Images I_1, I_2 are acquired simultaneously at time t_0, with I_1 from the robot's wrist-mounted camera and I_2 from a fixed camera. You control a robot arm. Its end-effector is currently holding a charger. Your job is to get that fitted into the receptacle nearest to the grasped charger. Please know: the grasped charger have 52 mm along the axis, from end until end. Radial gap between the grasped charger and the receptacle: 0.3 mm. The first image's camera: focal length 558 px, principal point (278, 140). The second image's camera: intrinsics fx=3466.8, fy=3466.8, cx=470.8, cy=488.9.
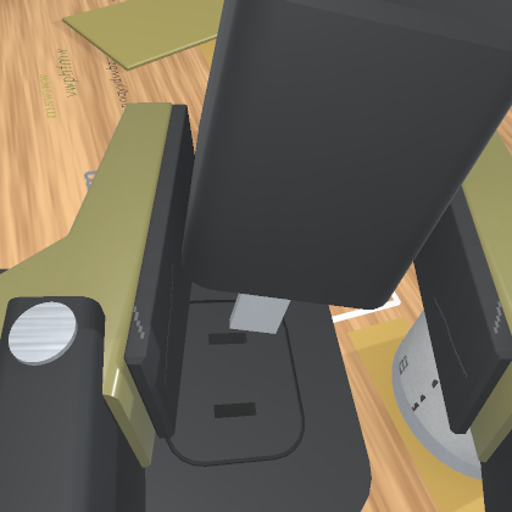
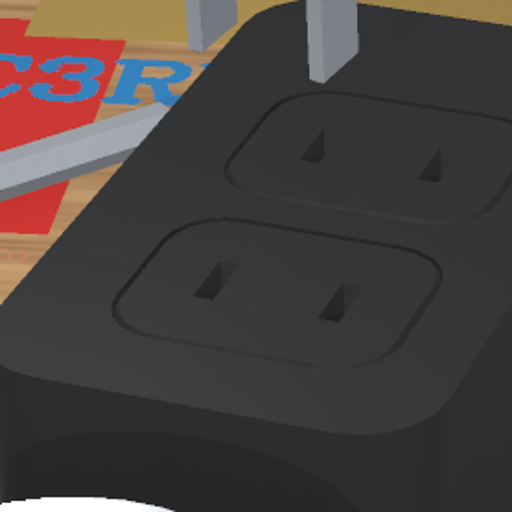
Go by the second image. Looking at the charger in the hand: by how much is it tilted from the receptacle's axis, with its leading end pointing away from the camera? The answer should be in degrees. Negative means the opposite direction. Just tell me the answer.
+1
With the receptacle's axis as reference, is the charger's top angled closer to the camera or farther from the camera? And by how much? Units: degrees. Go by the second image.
1° closer
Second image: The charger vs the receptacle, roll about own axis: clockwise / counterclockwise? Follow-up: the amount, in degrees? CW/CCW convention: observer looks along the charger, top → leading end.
9° clockwise
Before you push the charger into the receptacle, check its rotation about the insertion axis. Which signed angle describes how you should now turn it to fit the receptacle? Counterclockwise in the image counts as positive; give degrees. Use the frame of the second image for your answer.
+9°
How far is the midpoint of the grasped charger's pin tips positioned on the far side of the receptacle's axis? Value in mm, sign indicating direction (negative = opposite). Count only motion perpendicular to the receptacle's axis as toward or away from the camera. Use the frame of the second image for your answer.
+1
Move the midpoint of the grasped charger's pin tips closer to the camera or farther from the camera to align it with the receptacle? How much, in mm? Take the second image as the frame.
1 mm closer
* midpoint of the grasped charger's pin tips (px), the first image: (252, 288)
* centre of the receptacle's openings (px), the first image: (231, 372)
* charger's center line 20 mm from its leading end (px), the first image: (288, 191)
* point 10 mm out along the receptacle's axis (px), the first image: (241, 342)
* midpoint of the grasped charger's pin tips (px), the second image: (273, 54)
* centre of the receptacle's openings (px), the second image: (278, 291)
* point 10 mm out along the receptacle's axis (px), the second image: (274, 199)
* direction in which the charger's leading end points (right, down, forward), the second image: [0.01, 0.81, 0.59]
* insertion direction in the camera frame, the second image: [0.01, 0.82, 0.57]
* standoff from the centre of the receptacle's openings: 25 mm
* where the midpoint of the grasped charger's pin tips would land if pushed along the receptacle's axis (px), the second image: (284, 285)
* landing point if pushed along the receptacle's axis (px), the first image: (225, 371)
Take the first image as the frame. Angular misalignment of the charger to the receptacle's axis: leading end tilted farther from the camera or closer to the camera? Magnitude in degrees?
1° closer
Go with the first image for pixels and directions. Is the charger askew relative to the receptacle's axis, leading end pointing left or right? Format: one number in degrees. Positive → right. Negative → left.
-1
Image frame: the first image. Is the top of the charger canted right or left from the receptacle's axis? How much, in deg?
1° right
